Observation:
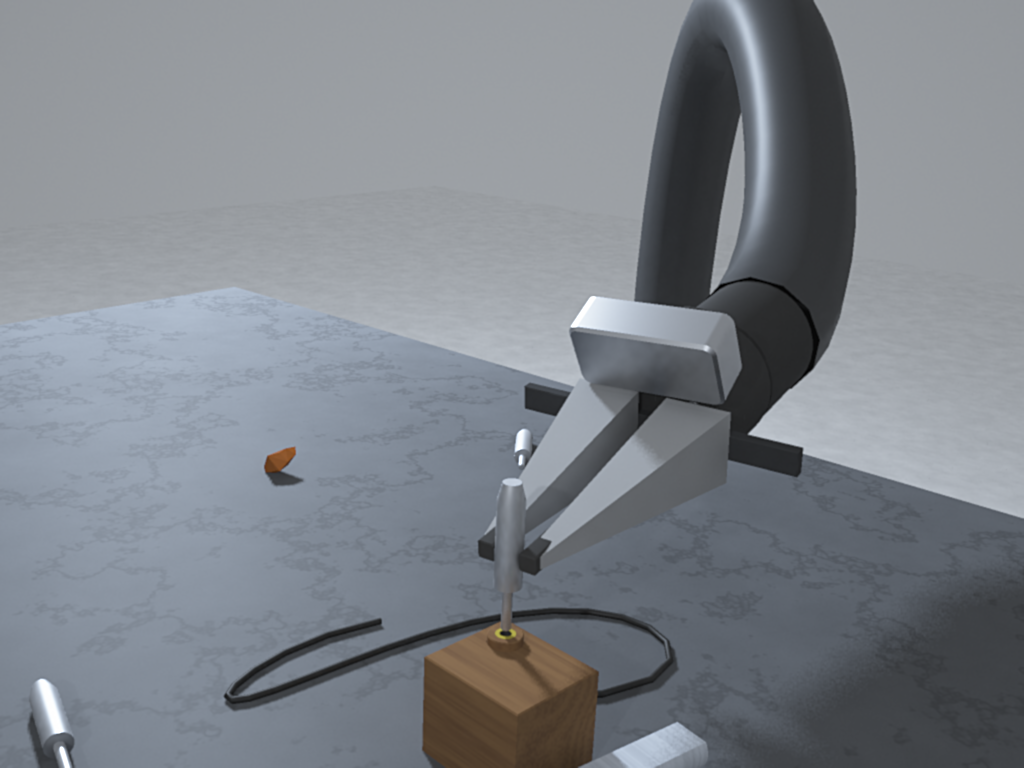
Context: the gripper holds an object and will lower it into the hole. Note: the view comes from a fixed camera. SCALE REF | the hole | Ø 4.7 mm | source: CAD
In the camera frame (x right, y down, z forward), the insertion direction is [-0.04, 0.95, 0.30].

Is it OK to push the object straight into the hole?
Yes. It's lined up and straight, so push it straight in.
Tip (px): (505, 629)
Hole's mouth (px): (505, 633)
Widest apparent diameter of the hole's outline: 13 px
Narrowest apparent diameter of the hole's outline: 7 px
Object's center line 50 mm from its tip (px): (511, 505)
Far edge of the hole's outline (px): (505, 630)
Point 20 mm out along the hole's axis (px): (507, 585)
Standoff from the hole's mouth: 1.7 mm
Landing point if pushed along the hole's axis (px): (505, 633)
